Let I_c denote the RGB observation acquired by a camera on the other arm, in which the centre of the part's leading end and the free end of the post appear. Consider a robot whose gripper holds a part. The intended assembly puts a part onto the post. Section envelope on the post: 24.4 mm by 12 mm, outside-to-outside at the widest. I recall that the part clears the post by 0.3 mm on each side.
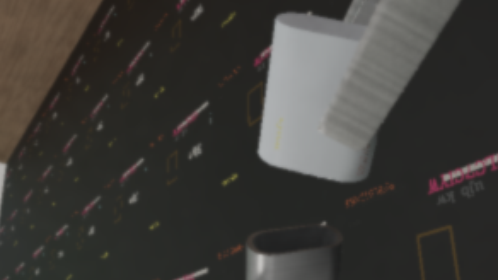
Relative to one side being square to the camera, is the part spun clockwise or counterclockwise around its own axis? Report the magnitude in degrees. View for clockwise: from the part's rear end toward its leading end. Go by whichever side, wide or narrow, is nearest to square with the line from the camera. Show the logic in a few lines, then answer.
Across its leading end, its midline runs from (259, 148) to (368, 173)
Square to the camera, that would run from (258, 150) to (368, 171)
So it's rolled about 5° clockwise
Final answer: clockwise, 5°

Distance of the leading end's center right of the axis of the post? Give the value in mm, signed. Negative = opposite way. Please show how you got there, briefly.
Leading end at (313, 161), post at (295, 238)
Gap along the axis ≈ 19.0 mm
Pushed straight on, it lands at (309, 229)
Its miss has a component of 13.6 px right
Scale that way ≈ 3.94 px/mm
Offset = 13.6 / 3.94 = 3.5 mm
Final answer: 3.5

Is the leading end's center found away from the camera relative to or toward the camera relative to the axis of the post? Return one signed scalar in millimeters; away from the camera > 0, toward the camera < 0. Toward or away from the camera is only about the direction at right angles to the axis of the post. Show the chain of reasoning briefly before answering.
Leading end at (313, 161), post at (295, 238)
Gap along the axis ≈ 19.0 mm
Pushed straight on, it lands at (309, 229)
Its miss has a component of 10.5 px away from the camera
Scale that way ≈ 1.97 px/mm
Offset = 10.5 / 1.97 = 5.3 mm
Final answer: 5.3

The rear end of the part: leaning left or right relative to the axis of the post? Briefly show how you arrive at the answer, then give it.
Leading end at (313, 161)
30 mm back along its center line: (336, 39)
If it were straight, that would be at (321, 35)
The difference has a component of 15.2 px right
At about 4.57 px/mm, that's 15.2 / 4.57 = 3.3 mm
Its rear end leans asin(3.3 / 30) = 6° that way, so its leading end points left
Final answer: right

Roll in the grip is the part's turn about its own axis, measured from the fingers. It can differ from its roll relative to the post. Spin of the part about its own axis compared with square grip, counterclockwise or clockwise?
clockwise

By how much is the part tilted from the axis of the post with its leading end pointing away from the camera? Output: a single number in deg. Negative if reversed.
5

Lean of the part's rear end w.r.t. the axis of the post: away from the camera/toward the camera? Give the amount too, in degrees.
toward, 5°

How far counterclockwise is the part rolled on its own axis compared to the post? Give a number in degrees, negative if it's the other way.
-30
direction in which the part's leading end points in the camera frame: [-0.15, 0.86, 0.49]
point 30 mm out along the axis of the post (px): (300, 124)
